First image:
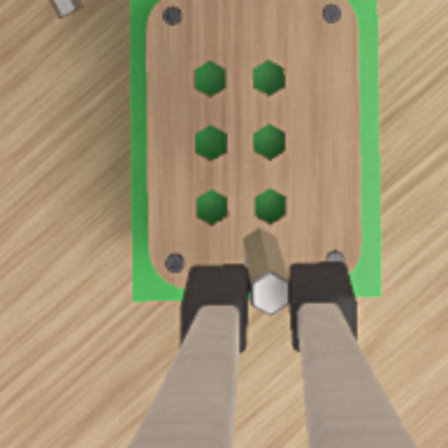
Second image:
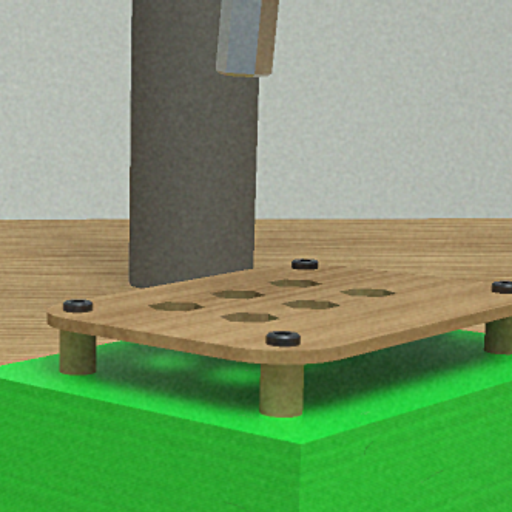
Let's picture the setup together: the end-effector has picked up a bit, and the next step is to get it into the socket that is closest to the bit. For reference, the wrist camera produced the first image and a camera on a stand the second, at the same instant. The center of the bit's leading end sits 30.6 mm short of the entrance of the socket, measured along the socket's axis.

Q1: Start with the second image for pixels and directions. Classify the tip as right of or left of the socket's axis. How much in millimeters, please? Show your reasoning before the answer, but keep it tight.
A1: Tip at (243, 74), socket at (249, 317)
Gap along the axis ≈ 30.6 mm
Pushed straight in, it lands at (237, 317)
Its miss has a component of 12.4 px left
Scale that way ≈ 7.98 px/mm
Offset = 12.4 / 7.98 = 1.6 mm
So: left, 1.6 mm

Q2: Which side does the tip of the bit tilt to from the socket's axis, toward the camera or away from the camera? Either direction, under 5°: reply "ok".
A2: ok

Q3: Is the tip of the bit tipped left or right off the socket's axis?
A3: left

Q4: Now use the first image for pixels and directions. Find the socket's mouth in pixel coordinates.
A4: (270, 206)

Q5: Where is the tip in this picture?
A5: (259, 246)

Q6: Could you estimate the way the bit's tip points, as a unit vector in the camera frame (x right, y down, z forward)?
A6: [-0.10, 0.03, 0.99]

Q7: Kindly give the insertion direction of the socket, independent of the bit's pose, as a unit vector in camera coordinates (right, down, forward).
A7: [-0.01, 0.03, 1.00]

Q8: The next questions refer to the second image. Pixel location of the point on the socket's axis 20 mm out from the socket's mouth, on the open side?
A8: (253, 160)

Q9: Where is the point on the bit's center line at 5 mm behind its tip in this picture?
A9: (247, 33)

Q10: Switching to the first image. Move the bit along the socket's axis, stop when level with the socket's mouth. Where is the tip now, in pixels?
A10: (264, 211)

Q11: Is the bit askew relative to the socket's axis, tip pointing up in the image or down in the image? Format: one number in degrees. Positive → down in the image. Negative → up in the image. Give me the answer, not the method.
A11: 0
